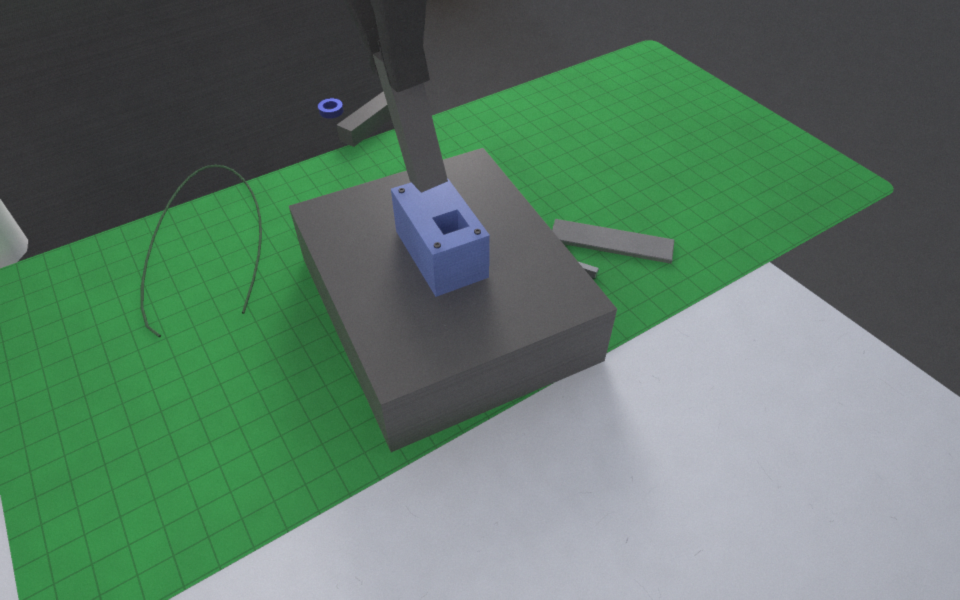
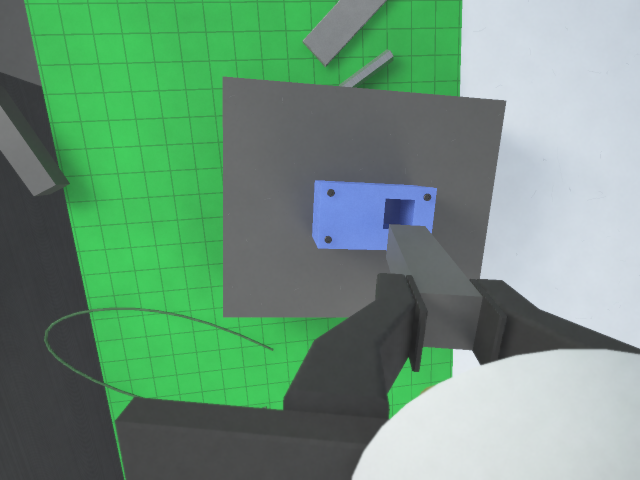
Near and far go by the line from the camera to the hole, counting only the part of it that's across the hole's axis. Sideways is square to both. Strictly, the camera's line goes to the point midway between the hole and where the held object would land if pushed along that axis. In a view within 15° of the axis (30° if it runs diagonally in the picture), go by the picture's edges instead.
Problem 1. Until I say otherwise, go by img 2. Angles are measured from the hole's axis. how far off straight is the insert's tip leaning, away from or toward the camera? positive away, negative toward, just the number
+7.7°
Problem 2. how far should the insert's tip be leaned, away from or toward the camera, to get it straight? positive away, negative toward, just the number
-7.7°
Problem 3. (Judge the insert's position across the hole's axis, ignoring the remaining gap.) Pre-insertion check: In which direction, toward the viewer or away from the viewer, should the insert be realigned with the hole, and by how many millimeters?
Away from the viewer, 2.2 mm
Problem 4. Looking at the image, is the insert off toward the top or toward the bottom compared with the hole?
It's off toward the bottom of the image.
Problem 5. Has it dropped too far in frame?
Yes
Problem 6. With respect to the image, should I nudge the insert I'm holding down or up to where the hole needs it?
up
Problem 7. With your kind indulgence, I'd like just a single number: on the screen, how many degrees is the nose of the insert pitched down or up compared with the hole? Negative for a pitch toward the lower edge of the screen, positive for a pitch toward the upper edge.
+9.9°
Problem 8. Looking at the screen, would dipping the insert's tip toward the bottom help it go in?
Yes
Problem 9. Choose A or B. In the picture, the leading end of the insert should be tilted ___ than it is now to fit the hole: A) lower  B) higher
A
